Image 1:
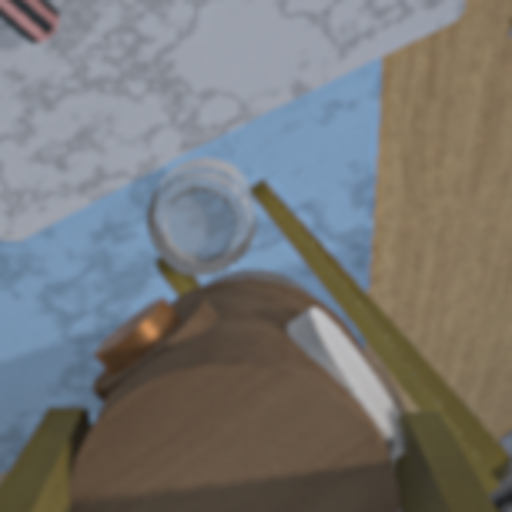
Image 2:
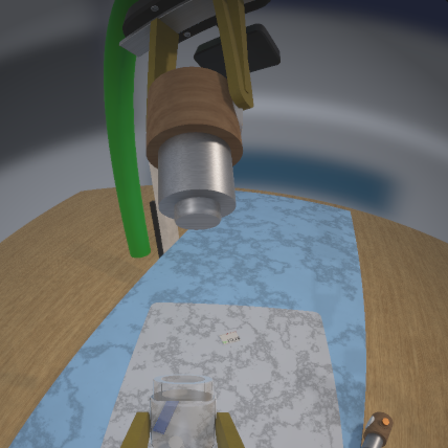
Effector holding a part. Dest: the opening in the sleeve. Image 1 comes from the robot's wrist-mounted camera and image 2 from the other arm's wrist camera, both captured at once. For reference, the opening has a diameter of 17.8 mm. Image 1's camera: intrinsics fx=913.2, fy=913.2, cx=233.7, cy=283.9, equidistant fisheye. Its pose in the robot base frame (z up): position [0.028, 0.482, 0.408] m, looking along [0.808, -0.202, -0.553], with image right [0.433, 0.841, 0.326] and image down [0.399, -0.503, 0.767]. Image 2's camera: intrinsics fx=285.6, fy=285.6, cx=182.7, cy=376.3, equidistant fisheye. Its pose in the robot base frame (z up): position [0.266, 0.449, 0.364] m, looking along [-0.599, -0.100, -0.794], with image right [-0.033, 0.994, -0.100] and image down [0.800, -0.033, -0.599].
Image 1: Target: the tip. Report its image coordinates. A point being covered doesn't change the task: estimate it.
x=254, y=335

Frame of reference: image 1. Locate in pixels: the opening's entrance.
x=200, y=227

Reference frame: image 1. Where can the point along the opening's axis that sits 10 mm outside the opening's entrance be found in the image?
x=197, y=235

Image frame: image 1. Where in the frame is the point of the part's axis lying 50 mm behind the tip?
x=240, y=452

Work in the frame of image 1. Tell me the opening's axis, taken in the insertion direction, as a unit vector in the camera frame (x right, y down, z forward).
[0.02, -0.25, 0.97]

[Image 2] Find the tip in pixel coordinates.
x=197, y=222

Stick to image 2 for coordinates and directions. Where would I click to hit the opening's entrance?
x=183, y=378

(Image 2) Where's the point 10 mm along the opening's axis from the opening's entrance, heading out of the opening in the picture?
x=183, y=354

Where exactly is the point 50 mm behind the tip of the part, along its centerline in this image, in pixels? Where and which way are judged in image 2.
x=192, y=122

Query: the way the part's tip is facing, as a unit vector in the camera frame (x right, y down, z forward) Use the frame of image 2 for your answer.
[0.03, 0.99, 0.14]

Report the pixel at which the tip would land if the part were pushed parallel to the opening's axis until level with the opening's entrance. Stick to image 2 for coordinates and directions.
x=197, y=385

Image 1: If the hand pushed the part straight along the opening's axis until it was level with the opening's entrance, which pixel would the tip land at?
x=253, y=261

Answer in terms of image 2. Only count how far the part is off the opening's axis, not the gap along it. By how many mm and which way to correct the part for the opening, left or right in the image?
5 mm left

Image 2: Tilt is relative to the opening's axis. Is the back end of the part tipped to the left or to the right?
left

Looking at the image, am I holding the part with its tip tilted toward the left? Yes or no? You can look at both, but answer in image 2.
No

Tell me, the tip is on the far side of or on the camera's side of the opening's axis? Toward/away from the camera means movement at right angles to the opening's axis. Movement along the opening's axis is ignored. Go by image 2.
Camera's side

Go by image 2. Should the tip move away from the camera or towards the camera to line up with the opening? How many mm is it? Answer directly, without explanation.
Away, 15 mm
